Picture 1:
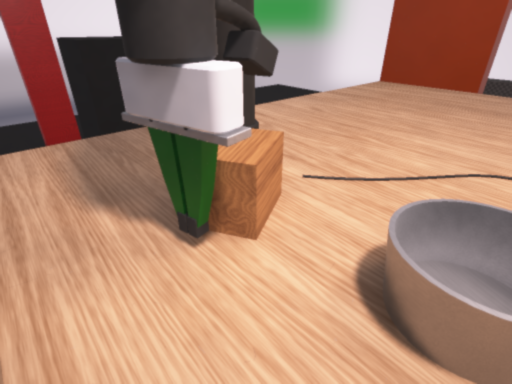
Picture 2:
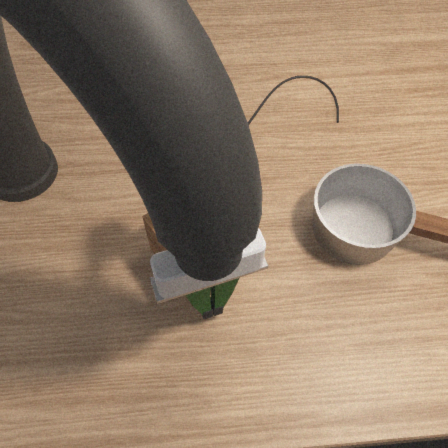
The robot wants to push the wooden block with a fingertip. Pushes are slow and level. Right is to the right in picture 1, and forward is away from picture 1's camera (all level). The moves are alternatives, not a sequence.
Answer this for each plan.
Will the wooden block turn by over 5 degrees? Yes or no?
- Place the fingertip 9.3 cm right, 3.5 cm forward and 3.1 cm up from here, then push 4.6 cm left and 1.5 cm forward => No
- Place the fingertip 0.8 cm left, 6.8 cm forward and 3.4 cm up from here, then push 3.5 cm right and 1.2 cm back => No
